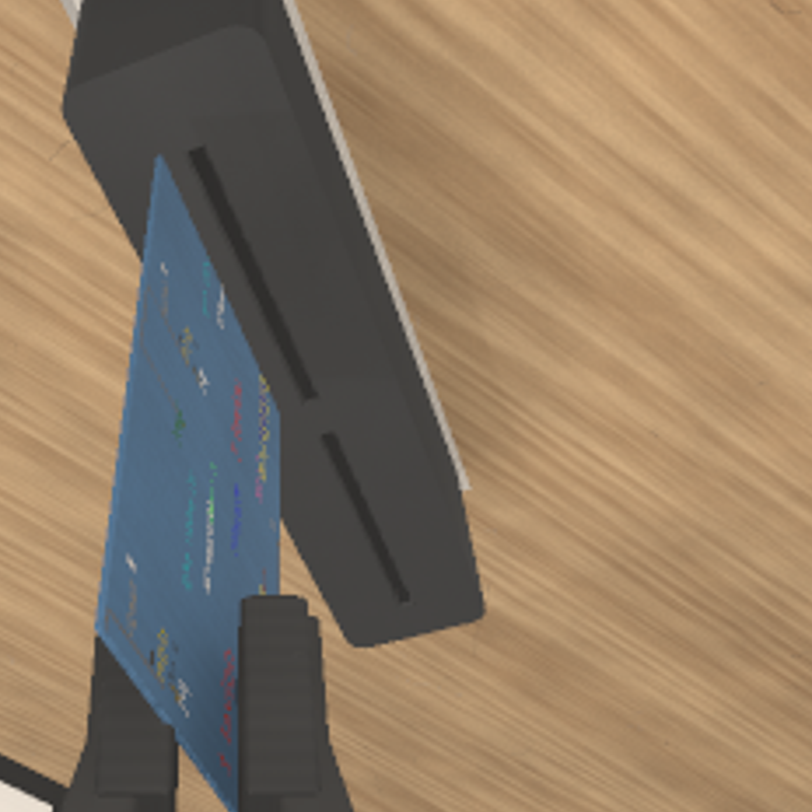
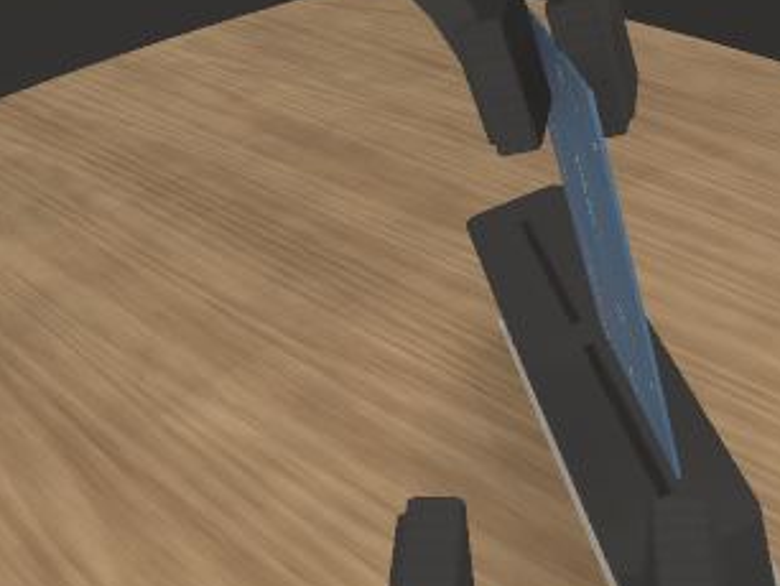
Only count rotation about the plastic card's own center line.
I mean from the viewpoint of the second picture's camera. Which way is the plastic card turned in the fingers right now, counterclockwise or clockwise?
counterclockwise
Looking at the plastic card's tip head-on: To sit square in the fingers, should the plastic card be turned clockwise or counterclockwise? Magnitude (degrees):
21° counterclockwise
